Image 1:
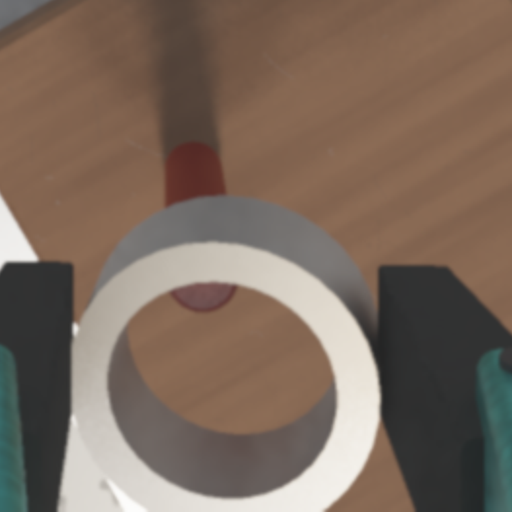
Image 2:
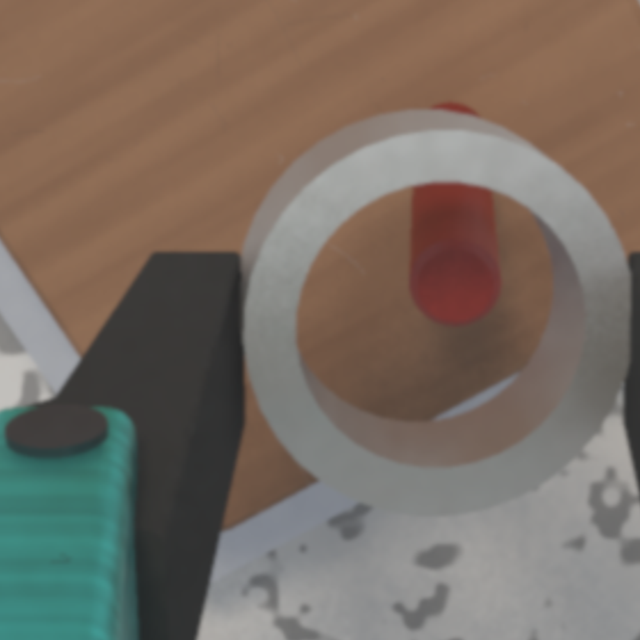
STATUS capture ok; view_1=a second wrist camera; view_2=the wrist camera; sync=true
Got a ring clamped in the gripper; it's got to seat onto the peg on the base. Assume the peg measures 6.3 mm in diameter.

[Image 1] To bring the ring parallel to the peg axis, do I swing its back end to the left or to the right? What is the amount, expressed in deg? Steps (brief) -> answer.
Leading end at (233, 333)
10 mm back along its center line: (220, 394)
If it were straight, that would be at (239, 379)
The difference has a component of 20.7 px to the left
At about 13.5 px/mm, that's 20.7 / 13.5 = 1.5 mm
Its back end leans asin(1.5 / 10) = 9° that way, so its leading end points to the right
So: Right, 9 degrees

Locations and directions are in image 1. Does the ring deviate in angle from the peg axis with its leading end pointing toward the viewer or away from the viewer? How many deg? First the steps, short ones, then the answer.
If it were straight, the ring would be seen about 19° from end-on
It's seen about 26° from end-on
Its back end leans 26 - 19 = 7° away from the viewer, so its leading end points toward the viewer
So: Toward, 7 degrees

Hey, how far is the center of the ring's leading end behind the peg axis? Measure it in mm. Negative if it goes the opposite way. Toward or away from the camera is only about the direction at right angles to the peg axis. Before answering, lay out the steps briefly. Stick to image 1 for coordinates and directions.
Image 1: leading end at (233, 333), peg at (202, 278)
Image 2: leading end at (420, 290), peg at (455, 285)
Let g be the gap along the axis, d the offset away from image 1's camera, and s the offset to the right in image 1
s ≈ 2.1 mm
In image 1 it looks 4.4 mm out along the axis: 0.3 g + 0.96 d - 0.02 s = 4.4
In image 2 it looks 0.2 mm out along the axis: 0.34 g - 0.94 d + 0.07 s = 0.2
Solving: g = 6.9 mm, d = 2.5 mm
So: +2.5

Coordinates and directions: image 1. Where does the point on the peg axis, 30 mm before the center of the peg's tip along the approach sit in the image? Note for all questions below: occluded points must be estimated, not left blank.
(214, 416)

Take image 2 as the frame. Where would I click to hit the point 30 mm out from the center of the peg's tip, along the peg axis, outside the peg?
(461, 479)

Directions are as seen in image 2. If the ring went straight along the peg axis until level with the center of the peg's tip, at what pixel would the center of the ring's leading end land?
(420, 254)

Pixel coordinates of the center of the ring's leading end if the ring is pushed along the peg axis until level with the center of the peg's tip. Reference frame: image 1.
(229, 304)
